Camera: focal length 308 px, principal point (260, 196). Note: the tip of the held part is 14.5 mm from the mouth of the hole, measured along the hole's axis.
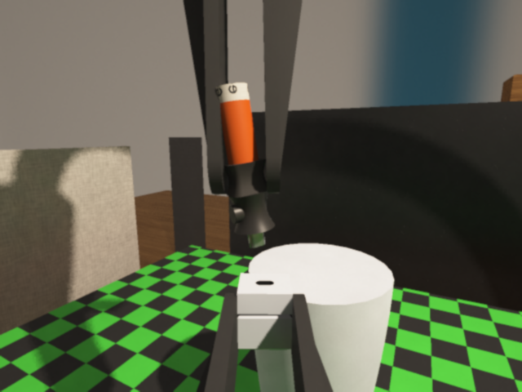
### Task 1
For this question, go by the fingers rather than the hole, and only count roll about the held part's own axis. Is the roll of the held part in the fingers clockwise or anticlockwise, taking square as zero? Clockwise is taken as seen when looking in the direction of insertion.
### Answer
anticlockwise
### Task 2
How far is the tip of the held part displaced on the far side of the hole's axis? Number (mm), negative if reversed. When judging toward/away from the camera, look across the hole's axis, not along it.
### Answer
2.1
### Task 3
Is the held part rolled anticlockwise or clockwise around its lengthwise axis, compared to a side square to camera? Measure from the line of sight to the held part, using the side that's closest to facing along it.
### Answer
anticlockwise
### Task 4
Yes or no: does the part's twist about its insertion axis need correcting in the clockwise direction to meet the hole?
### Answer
Yes
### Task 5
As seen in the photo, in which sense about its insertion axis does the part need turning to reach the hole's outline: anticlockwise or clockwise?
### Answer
clockwise
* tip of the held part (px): (257, 245)
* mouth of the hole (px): (264, 282)
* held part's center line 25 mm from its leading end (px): (247, 181)
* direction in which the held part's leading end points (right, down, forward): [0.15, 0.97, 0.19]
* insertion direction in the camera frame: [0.00, 0.98, 0.19]
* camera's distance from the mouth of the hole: 12.4 cm
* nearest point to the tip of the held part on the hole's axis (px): (264, 247)
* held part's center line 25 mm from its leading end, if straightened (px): (257, 181)
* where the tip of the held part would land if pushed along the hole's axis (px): (257, 280)
